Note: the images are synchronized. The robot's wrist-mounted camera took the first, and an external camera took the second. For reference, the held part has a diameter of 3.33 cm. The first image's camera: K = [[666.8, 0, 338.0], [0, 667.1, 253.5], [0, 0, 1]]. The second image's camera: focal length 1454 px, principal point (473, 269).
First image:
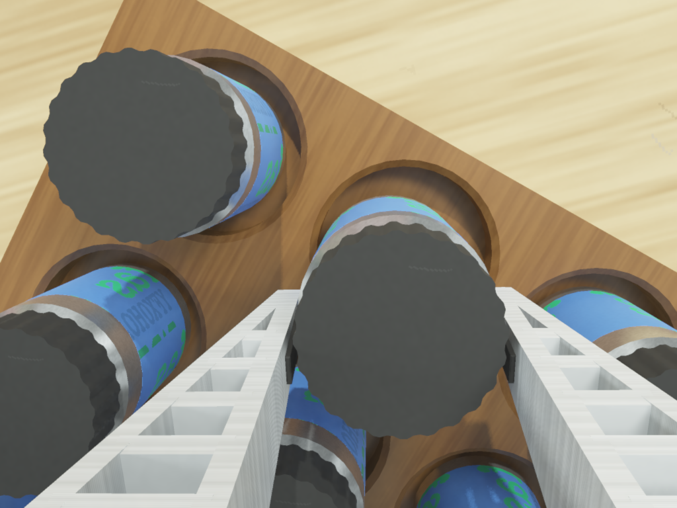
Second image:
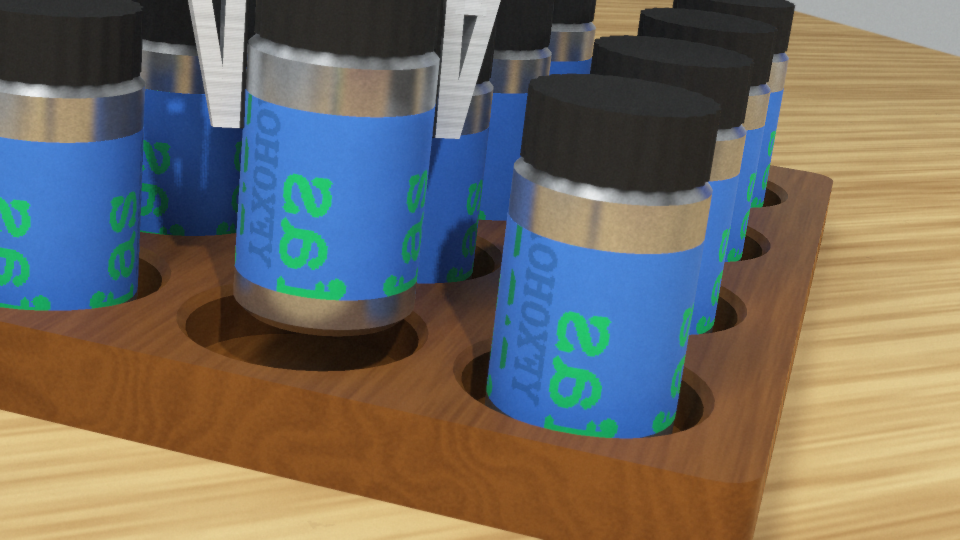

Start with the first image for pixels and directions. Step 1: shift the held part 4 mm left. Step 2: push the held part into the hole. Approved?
Not yet. That move goes the wrong way. Shift the held part 4 mm right. Then guide it straight in.
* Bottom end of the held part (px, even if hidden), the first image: (388, 264)
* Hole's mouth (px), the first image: (403, 255)
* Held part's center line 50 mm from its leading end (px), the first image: (396, 317)
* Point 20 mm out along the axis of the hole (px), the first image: (408, 270)
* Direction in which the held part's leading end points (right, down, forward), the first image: [0.05, -0.16, 0.99]
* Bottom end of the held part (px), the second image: (323, 306)
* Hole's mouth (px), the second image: (303, 321)
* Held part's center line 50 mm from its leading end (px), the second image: (345, 37)
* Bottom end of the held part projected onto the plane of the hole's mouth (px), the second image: (322, 318)
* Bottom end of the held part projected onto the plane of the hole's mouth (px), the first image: (388, 263)

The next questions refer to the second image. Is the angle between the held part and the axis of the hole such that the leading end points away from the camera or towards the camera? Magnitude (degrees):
0°
